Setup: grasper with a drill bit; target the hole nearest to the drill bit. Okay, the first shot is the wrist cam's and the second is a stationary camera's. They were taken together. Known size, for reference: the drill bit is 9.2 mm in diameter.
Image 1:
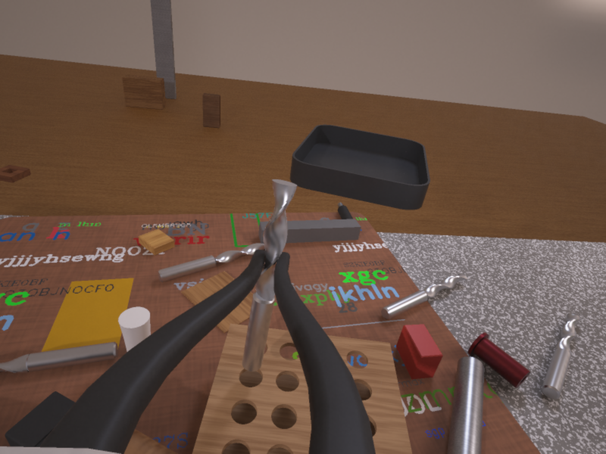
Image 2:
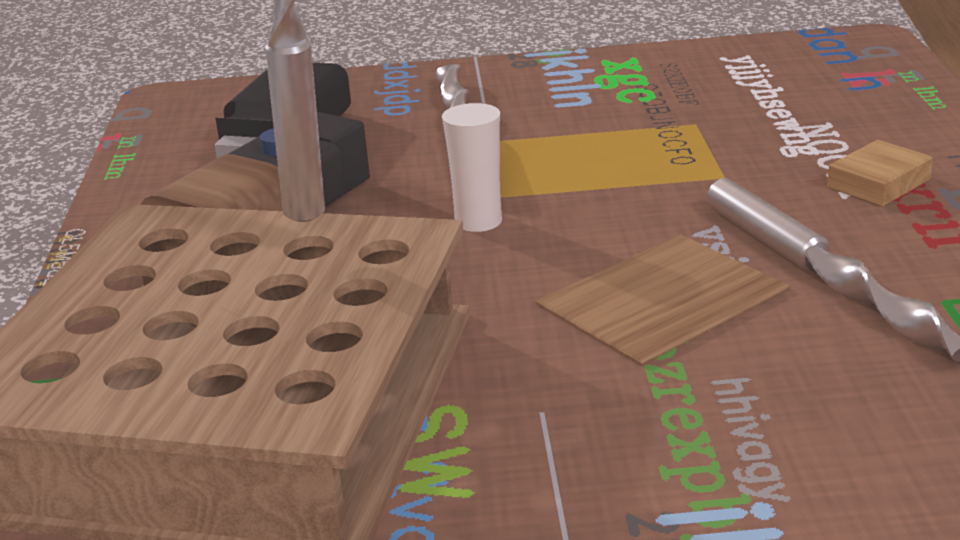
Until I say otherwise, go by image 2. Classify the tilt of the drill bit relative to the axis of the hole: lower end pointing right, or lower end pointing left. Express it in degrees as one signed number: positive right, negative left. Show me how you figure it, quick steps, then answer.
Lower end at [304, 213]
30 mm back along its center line: [292, 89]
If it were straight, that would be at [285, 84]
The difference has a component of 5.8 px right
At about 4.87 px/mm, that's 5.8 / 4.87 = 1.2 mm
Its top leans asin(1.2 / 30) = 2° that way, so its lower end points left
Final answer: -2
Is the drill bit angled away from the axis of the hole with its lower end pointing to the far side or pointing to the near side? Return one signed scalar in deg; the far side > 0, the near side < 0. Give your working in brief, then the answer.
Lower end at [304, 213]
30 mm back along its center line: [292, 89]
If it were straight, that would be at [285, 84]
The difference has a component of 4.7 px to the near side
At about 1.72 px/mm, that's 4.7 / 1.72 = 2.7 mm
Its top leans asin(2.7 / 30) = 5° that way, so its lower end points to the far side
Final answer: 5
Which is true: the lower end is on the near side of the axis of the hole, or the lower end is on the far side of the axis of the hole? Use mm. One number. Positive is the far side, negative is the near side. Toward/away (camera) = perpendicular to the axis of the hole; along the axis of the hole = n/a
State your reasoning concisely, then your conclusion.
Image 2: lower end at [304, 213], hole at [308, 247]
Image 1: lower end at [251, 364], hole at [250, 376]
Let g be the gap along the axis, d the offset away from image 2's camera, and s the offset to the right in image 2
s ≈ 0.1 mm
In image 2 it looks 7.6 mm out along the axis: 0.89 g + 0.46 d = 7.6
In image 1 it looks -0.1 mm across the axis (right is positive): -0.96 d - 0.29 s = -0.1
Solving: g = 8.5 mm, d = 0.1 mm
Final answer: 0.1
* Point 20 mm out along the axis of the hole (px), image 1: [253, 348]
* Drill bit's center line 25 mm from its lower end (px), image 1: [259, 323]
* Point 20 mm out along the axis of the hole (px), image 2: [296, 165]
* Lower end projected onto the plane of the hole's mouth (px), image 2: [309, 247]
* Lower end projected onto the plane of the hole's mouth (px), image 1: [250, 376]
